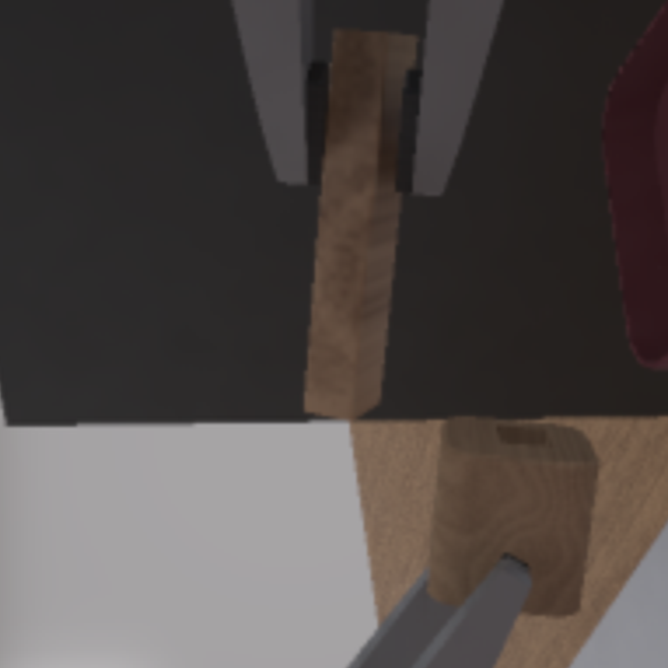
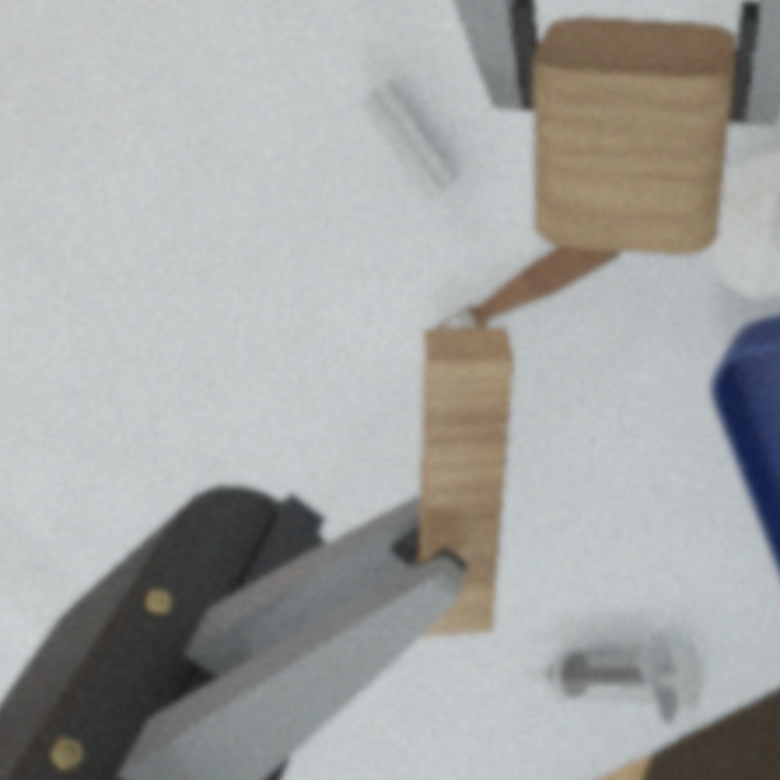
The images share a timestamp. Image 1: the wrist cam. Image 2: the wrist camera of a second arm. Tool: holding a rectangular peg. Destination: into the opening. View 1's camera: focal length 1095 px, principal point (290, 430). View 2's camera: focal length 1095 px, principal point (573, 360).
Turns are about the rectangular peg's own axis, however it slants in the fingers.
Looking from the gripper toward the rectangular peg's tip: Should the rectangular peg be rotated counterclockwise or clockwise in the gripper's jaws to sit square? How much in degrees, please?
19° counterclockwise

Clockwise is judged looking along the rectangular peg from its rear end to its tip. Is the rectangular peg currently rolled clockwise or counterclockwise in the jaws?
Clockwise

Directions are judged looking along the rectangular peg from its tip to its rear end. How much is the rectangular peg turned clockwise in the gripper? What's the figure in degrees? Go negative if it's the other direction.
-19

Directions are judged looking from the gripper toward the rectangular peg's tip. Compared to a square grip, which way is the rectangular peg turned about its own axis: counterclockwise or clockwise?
Clockwise

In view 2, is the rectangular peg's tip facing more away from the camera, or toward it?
Toward
